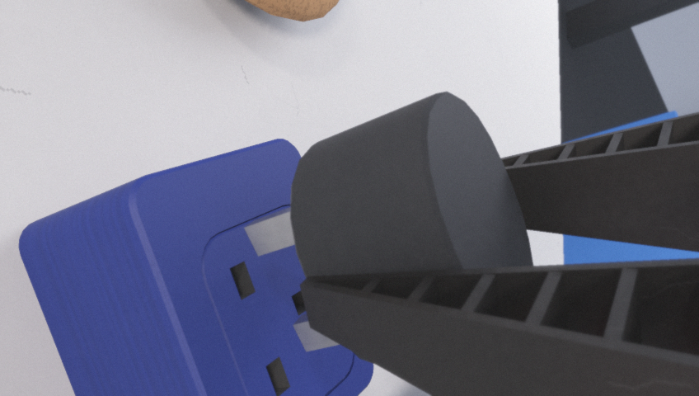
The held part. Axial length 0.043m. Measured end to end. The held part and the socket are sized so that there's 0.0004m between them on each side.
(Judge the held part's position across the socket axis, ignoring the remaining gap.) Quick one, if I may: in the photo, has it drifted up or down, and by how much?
Up, 9.0 mm
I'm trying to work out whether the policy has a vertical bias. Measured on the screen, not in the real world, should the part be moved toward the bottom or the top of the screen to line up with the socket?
Bottom
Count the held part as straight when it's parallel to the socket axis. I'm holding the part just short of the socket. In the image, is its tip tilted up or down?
Down
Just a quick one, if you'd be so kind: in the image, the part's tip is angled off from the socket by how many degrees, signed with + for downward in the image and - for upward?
+3°
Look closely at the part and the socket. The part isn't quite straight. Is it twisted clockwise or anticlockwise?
anticlockwise
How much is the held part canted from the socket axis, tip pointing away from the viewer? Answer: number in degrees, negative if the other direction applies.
-4
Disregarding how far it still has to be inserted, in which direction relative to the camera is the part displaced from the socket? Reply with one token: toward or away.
toward
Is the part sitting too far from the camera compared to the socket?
No
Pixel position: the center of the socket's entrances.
[286, 311]
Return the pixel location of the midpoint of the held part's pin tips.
[299, 266]
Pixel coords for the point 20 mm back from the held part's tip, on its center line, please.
[379, 242]
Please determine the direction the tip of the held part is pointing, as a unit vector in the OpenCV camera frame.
[-0.83, 0.29, 0.48]
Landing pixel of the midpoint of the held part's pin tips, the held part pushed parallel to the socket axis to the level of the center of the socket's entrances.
[269, 273]
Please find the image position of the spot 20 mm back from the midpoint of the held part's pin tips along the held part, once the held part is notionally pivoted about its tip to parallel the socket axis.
[376, 247]
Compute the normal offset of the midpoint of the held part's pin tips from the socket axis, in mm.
9.6
